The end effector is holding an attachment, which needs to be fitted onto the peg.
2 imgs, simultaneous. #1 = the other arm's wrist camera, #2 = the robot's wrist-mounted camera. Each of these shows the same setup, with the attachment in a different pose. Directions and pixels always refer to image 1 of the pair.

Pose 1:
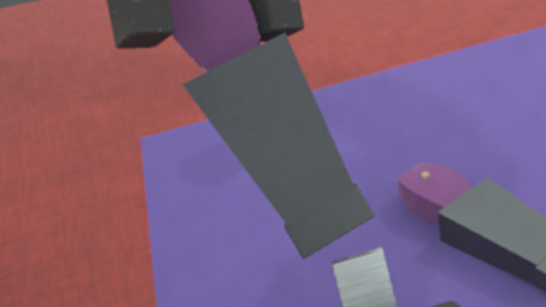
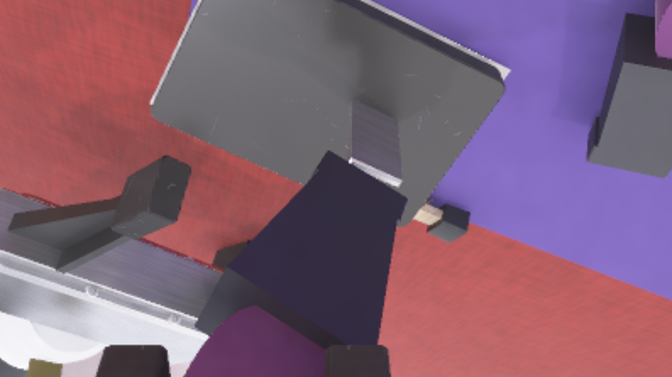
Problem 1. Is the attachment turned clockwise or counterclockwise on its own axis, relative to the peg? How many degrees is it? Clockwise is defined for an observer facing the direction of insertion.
Counterclockwise, 2°
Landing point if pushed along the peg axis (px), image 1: [344, 259]

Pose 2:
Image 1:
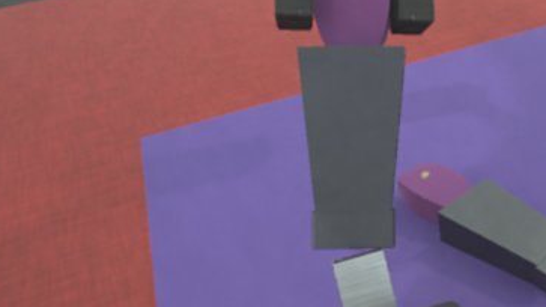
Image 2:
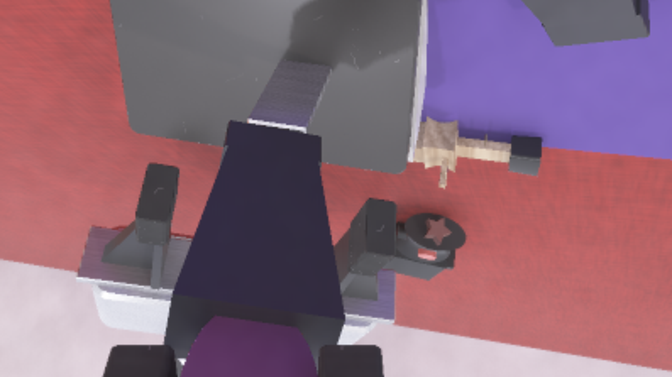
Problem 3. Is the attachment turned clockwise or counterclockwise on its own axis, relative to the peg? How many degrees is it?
Clockwise, 12°
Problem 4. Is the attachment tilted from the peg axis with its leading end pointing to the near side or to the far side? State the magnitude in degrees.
Near side, 3°
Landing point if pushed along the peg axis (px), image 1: [357, 256]

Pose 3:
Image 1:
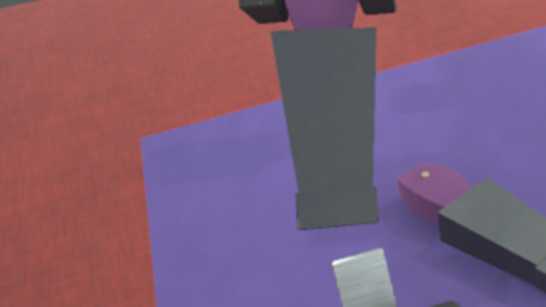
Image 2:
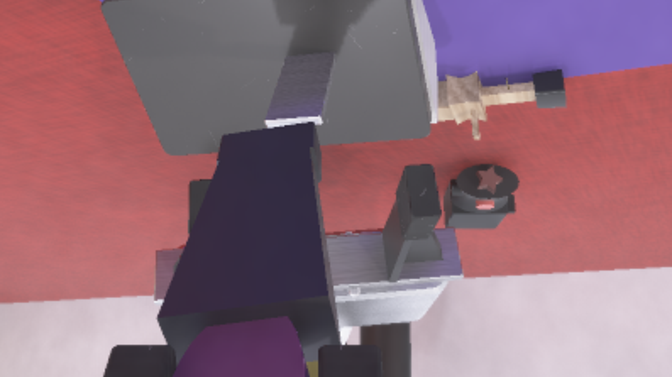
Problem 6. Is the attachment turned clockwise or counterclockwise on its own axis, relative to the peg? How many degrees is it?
Clockwise, 2°
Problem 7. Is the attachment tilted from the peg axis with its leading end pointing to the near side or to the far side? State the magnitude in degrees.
Near side, 4°
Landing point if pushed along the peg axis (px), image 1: [346, 256]
